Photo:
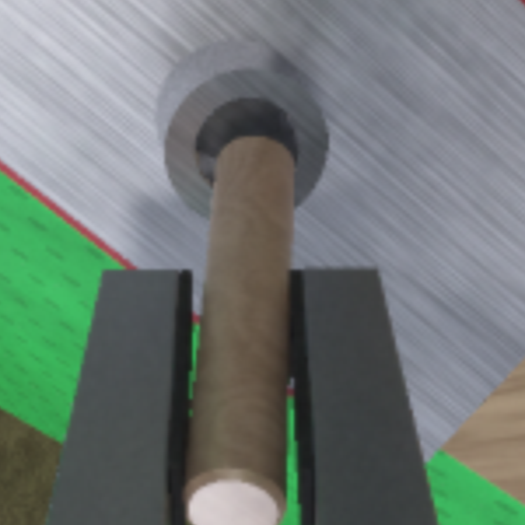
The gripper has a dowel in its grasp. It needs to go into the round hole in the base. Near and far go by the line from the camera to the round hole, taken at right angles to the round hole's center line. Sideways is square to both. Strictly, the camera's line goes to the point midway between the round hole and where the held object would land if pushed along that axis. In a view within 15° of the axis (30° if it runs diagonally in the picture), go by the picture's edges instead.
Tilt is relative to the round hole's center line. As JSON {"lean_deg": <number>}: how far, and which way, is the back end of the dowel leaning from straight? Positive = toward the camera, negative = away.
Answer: {"lean_deg": -12}

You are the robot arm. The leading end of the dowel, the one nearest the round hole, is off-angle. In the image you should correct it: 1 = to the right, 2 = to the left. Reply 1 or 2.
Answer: 2

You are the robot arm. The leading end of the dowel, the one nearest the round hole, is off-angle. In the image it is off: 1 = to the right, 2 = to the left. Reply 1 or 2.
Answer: 1

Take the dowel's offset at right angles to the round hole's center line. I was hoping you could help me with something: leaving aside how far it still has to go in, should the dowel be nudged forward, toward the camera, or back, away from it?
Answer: forward

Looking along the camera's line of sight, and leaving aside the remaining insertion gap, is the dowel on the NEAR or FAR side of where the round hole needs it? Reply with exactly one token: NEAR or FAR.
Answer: FAR
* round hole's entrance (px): [247, 148]
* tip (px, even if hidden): [255, 163]
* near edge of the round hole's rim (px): [227, 105]
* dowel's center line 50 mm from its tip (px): [237, 446]
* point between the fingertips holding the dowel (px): [240, 298]
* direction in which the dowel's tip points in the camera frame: [0.07, -0.47, 0.88]
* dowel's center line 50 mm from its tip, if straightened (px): [331, 334]
